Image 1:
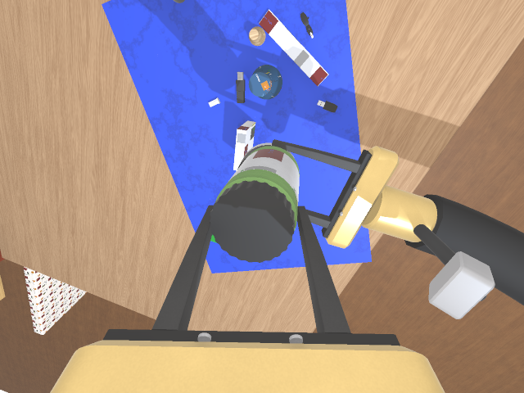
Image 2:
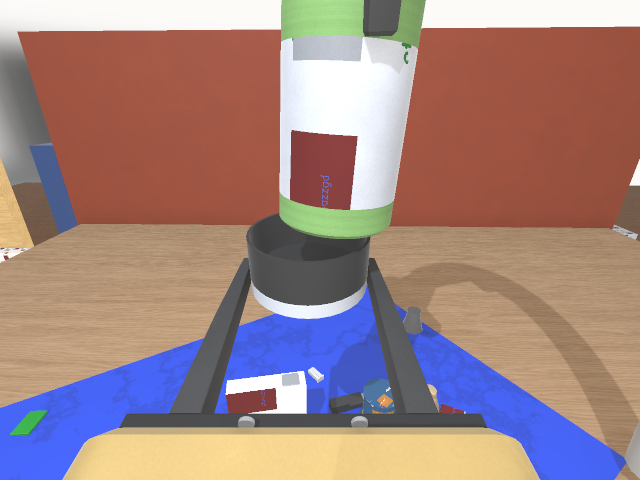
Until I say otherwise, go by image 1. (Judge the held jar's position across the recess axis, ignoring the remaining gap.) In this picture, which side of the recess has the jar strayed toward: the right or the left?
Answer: It has strayed toward the right.
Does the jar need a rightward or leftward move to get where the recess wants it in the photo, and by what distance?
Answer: Leftward, 2.7 mm
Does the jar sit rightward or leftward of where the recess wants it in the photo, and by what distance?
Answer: Rightward, 2.7 mm
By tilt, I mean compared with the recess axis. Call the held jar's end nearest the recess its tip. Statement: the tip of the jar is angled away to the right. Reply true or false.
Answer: true
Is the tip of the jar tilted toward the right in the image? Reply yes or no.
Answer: yes
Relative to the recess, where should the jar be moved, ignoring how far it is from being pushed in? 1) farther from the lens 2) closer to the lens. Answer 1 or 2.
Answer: 1
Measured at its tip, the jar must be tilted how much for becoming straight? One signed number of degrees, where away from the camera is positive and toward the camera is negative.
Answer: -3.4°
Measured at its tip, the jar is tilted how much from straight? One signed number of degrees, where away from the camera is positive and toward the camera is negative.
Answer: +3.4°
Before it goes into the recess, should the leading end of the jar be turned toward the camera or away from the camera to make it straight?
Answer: toward
